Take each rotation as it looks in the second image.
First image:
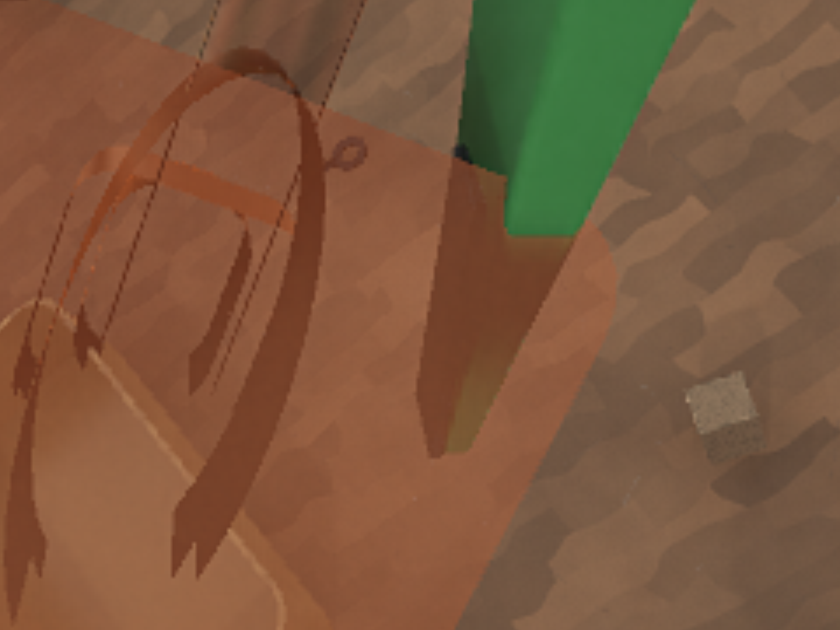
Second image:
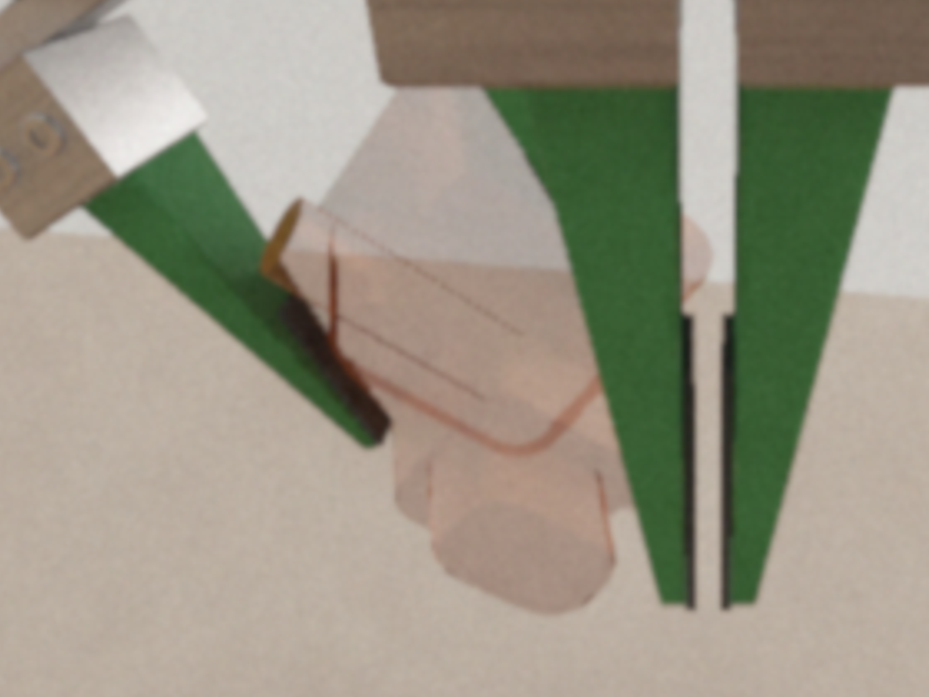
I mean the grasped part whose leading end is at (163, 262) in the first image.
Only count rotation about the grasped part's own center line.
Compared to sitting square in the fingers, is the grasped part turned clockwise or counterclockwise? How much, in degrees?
20° counterclockwise
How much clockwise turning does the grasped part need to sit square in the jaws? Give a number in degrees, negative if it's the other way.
20
